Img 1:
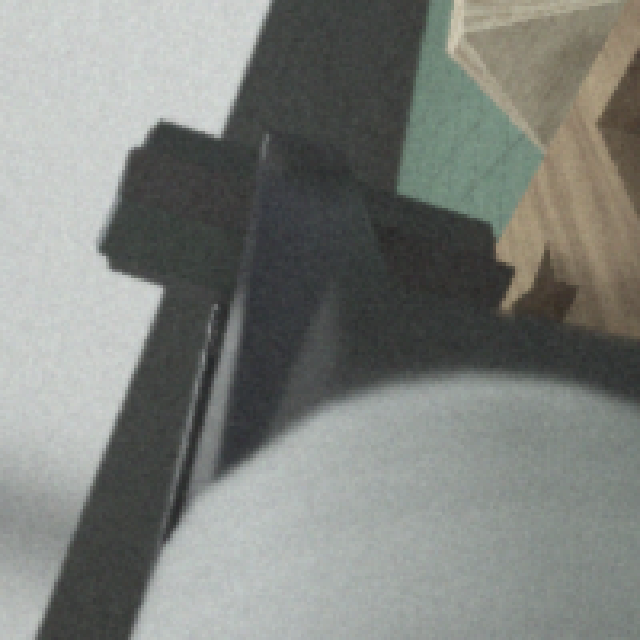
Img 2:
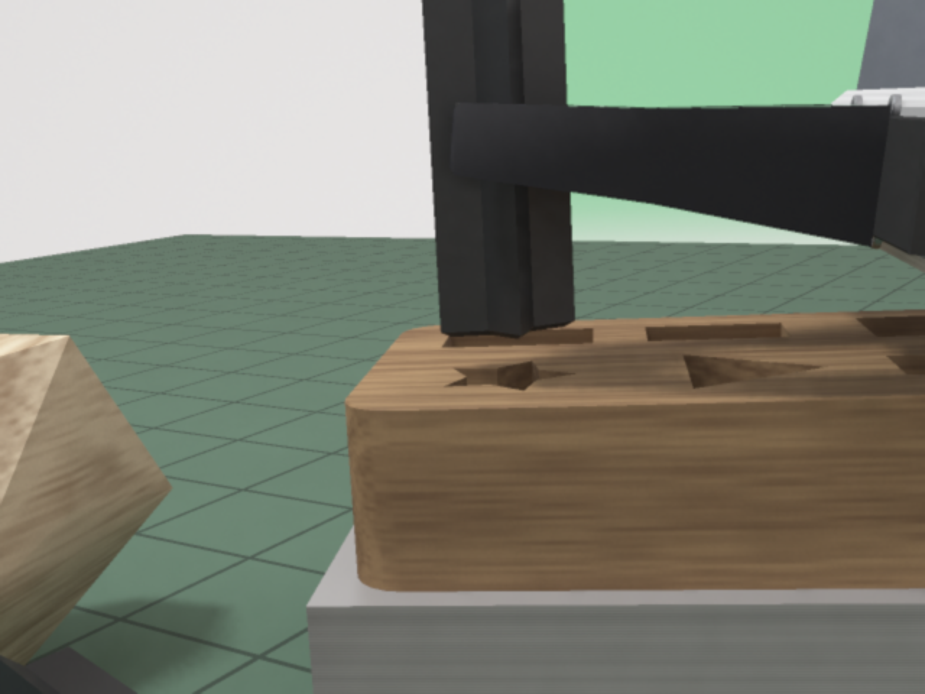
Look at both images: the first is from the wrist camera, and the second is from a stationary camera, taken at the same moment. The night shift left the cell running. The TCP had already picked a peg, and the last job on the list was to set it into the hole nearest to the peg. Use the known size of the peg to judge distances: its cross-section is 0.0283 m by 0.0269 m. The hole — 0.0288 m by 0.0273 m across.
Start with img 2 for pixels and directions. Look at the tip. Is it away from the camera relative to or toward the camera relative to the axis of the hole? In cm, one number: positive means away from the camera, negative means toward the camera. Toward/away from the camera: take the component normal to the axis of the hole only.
-0.01
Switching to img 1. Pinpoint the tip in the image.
x=485, y=306
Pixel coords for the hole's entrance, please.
x=539, y=322
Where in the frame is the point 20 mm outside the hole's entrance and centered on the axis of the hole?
x=432, y=288
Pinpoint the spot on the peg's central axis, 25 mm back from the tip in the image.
x=351, y=263
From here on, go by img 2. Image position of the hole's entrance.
x=505, y=375
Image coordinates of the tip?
x=503, y=328
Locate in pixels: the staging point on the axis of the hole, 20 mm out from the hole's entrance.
x=501, y=280
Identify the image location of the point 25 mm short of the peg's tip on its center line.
x=498, y=208
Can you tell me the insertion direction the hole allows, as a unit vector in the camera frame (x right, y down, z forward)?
[0.05, 0.98, 0.19]
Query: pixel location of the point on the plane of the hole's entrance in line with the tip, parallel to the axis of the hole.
x=505, y=375
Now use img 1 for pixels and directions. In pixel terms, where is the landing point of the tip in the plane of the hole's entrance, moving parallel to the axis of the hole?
x=539, y=322
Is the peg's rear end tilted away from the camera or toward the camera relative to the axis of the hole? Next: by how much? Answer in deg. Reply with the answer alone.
0.0°
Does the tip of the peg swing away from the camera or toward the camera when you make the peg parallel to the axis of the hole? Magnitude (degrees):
0.0°
